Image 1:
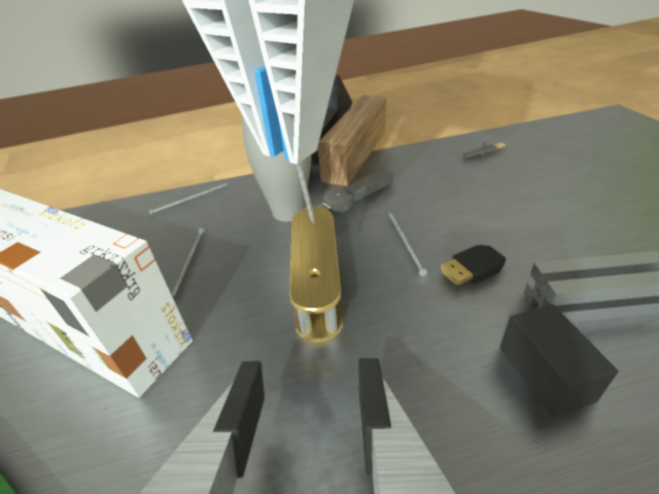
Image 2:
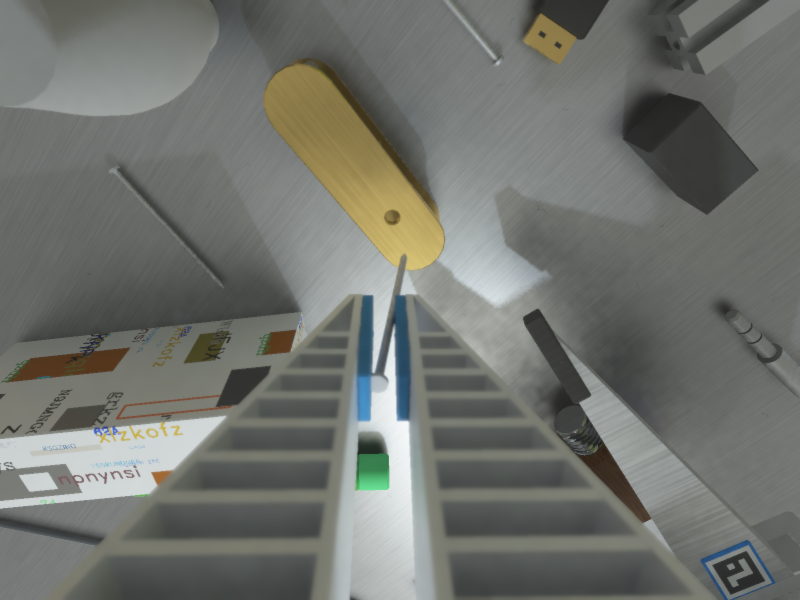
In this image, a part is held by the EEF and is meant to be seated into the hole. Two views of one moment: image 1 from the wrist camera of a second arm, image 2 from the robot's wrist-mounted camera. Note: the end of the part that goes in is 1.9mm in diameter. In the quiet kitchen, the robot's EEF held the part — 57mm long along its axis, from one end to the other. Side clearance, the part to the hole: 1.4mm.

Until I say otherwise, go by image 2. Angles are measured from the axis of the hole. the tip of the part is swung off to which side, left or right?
right

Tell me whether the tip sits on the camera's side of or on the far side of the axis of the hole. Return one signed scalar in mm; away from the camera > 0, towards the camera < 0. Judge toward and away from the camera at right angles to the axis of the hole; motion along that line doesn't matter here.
0

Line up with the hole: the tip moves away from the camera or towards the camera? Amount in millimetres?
0 mm

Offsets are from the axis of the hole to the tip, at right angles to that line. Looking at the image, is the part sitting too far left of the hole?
No

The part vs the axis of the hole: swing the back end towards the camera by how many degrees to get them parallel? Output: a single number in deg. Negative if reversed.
1

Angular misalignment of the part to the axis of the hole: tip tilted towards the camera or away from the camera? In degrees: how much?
1° towards
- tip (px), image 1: (313, 223)
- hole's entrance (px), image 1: (314, 273)
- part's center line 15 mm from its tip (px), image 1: (305, 191)
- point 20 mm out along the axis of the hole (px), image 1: (309, 239)
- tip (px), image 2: (404, 253)
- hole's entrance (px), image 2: (392, 217)
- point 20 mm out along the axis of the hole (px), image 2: (393, 240)
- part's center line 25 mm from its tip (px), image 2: (395, 298)
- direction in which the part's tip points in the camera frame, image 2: [0.10, -0.51, 0.86]
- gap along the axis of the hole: 30 mm
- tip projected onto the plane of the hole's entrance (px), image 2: (401, 217)
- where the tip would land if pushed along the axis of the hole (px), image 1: (319, 275)

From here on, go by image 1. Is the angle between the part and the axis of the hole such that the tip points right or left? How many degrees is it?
7° right

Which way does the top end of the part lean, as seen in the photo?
Left

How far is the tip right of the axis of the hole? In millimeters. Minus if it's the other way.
2

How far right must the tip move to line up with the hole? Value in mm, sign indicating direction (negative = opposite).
-2
